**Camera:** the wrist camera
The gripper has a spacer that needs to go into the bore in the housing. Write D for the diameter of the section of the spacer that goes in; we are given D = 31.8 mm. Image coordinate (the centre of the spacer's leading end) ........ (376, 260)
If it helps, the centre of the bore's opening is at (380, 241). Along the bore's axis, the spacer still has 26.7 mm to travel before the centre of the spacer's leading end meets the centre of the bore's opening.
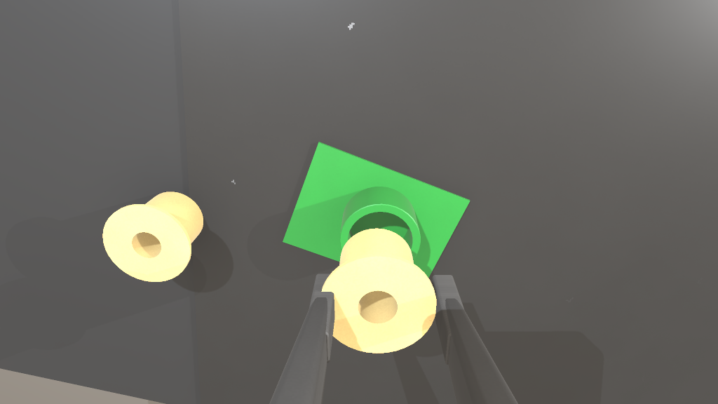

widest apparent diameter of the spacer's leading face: 72 px
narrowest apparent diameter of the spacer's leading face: 62 px
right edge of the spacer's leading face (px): (412, 259)
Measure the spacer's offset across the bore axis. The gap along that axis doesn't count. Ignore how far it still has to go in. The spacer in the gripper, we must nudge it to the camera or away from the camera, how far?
Away from the camera, 5 mm.
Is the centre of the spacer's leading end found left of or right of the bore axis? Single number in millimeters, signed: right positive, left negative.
-2
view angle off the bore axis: 28 degrees
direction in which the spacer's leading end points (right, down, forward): [0.02, -0.39, 0.92]
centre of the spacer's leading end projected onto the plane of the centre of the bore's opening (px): (375, 233)
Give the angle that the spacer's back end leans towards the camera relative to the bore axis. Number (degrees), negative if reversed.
0
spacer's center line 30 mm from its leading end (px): (377, 302)
